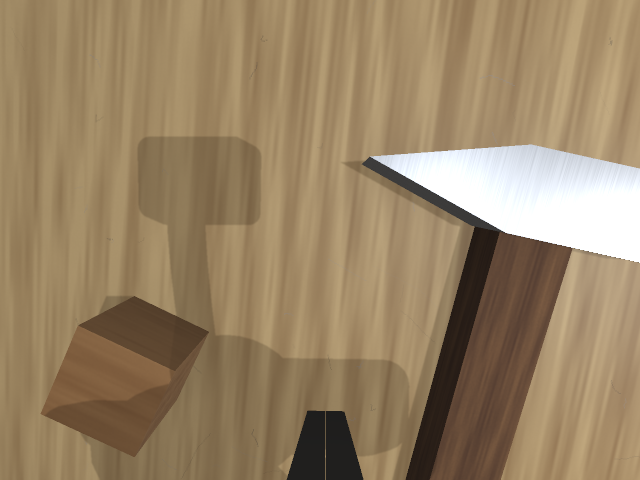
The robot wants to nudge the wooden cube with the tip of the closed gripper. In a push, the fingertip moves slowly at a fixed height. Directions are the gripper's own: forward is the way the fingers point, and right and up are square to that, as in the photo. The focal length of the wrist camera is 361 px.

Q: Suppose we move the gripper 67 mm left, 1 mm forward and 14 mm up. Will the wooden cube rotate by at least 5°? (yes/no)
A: no
